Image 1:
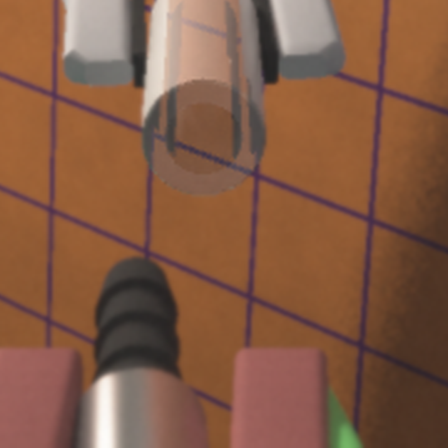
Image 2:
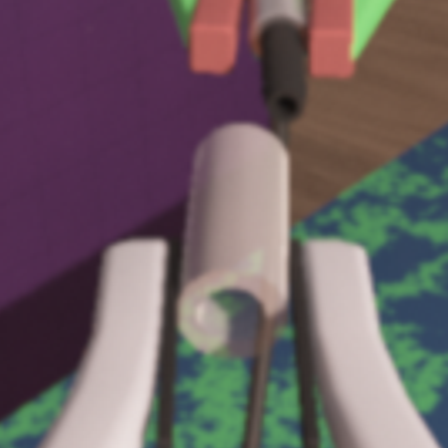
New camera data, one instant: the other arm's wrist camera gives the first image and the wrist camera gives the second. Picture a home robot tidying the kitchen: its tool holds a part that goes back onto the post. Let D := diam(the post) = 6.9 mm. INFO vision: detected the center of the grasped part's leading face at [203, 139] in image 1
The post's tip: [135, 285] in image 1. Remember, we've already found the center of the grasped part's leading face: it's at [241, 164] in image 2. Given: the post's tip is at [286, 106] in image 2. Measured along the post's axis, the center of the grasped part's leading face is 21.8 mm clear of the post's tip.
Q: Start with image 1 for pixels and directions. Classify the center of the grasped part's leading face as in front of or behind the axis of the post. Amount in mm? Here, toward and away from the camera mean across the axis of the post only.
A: in front, 3.1 mm
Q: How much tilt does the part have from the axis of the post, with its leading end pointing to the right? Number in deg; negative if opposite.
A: -3
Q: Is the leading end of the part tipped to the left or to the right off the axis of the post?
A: left
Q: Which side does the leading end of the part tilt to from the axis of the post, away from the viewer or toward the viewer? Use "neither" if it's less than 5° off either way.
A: neither
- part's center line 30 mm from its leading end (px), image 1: [204, 27]
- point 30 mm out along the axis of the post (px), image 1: [133, 139]
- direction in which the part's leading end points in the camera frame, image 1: [0.04, 0.22, -0.97]
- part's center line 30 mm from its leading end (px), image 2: [232, 308]
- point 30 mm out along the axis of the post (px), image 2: [296, 223]
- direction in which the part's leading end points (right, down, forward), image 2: [0.04, -0.53, 0.85]
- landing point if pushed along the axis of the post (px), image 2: [239, 84]
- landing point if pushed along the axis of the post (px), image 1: [215, 245]
